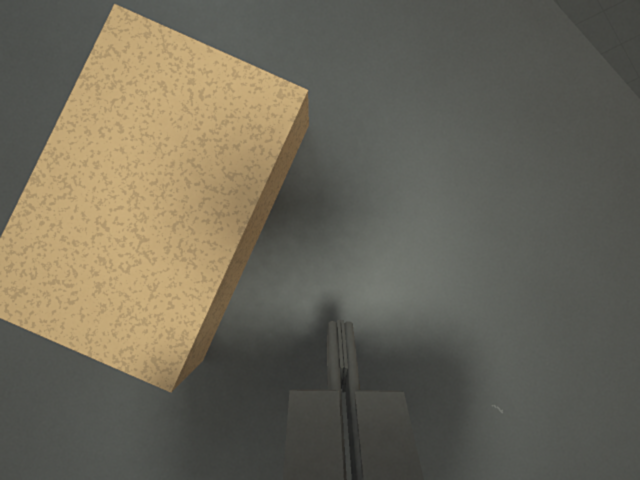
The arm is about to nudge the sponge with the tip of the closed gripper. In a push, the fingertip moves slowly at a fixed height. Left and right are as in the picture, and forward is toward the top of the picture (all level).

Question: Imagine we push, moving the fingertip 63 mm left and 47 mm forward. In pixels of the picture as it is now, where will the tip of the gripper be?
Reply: [157, 198]

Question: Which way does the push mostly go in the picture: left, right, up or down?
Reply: left

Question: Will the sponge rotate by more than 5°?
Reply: No

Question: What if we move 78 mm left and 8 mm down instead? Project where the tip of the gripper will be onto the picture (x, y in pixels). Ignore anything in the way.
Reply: [124, 328]
